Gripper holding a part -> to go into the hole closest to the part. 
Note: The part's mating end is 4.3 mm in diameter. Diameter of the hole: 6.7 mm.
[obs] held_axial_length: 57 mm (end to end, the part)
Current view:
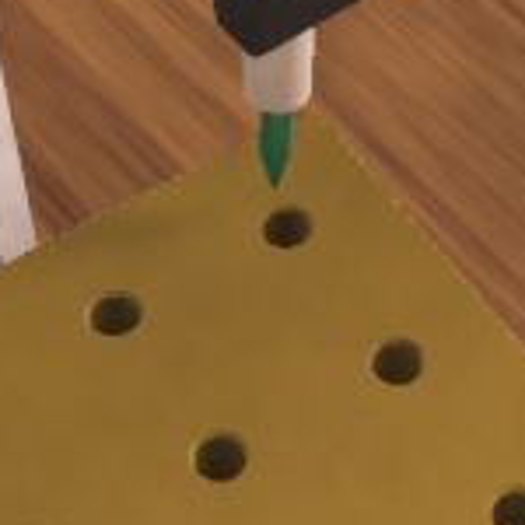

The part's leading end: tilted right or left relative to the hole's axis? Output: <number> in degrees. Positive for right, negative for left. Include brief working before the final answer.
Leading end at x=274, y=186
20 mm back along its center line: x=277, y=78
If it were straight, that would be at x=271, y=88
The difference has a component of 6.6 px right
At about 7.73 px/mm, that's 6.6 / 7.73 = 0.9 mm
Its tail end leans asin(0.9 / 20) = 3° that way, so its leading end points left
So: -3
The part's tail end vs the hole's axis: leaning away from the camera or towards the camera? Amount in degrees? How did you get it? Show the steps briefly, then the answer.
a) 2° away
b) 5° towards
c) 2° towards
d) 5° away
Leading end at x=274, y=186
20 mm back along its center line: x=277, y=78
If it were straight, that would be at x=271, y=88
The difference has a component of 10.2 px away from the camera
At about 5.5 px/mm, that's 10.2 / 5.5 = 1.9 mm
Its tail end leans asin(1.9 / 20) = 5° that way, so its leading end points towards the camera
So: d
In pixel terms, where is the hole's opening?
x=285, y=226
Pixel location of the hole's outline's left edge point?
x=261, y=227
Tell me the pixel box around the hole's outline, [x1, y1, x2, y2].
[261, 208, 309, 244]
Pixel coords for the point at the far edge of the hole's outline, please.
x=284, y=208
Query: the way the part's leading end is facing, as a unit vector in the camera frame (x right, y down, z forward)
[-0.02, 0.49, 0.87]
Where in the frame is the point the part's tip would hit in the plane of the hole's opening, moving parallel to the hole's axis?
x=275, y=214
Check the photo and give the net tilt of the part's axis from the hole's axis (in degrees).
6°
